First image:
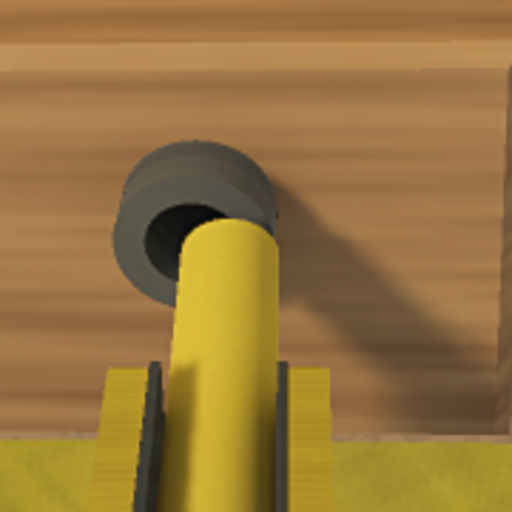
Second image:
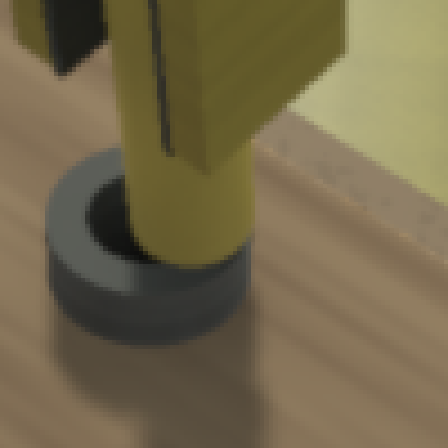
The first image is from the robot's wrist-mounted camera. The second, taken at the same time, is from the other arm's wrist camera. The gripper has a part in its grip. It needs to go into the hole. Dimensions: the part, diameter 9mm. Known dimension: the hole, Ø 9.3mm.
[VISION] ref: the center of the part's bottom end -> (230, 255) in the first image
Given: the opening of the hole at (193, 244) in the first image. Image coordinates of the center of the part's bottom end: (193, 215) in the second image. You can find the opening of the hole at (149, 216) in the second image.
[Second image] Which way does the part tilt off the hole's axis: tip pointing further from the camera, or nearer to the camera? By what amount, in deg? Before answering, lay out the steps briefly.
If it were straight, the part would be seen about 43° from end-on
It's seen about 36° from end-on
Its tail end leans 43 - 36 = 7° nearer to the camera, so its tip points further from the camera
Answer: 7° further
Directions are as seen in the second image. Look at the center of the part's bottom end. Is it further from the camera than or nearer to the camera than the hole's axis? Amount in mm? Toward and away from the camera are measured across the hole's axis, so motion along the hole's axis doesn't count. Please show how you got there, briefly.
The second image: tip at (193, 215), hole at (149, 216)
The first image: tip at (230, 255), hole at (193, 244)
Let g be the gap along the axis, d the offset away from the second image's camera, and s the offset to the right in the second image
s ≈ 3.2 mm
In the second image it looks 0.1 mm out along the axis: 0.68 g + 0.73 d - 0.01 s = 0.1
In the first image it looks 0.4 mm out along the axis: 0.62 g - 0.49 d - 0.61 s = 0.4
Solving: g = 2.3 mm, d = -1.9 mm
Answer: 1.9 mm nearer
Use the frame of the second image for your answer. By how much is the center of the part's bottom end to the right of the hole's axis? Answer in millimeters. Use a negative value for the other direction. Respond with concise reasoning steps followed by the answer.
Tip at (193, 215), hole at (149, 216)
Gap along the axis ≈ 2.3 mm
Pushed straight in, it lands at (192, 237)
Its miss has a component of 43.9 px to the right
Scale that way ≈ 13.72 px/mm
Offset = 43.9 / 13.72 = 3.2 mm
Answer: 3.2
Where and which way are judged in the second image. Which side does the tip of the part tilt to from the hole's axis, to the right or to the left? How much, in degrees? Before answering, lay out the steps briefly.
Tip at (193, 215)
10 mm back along its center line: (185, 128)
If it were straight, that would be at (195, 115)
The difference has a component of 9.2 px to the left
At about 14.59 px/mm, that's 9.2 / 14.59 = 0.6 mm
Its tail end leans asin(0.6 / 10) = 3° that way, so its tip points to the right
Answer: 3° right
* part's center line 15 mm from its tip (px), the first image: (222, 394)
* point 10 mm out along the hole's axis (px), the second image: (148, 118)
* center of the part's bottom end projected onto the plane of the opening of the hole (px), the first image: (232, 239)
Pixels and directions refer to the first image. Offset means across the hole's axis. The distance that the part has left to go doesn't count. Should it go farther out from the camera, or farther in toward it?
Farther out from the camera, 1.2 mm.
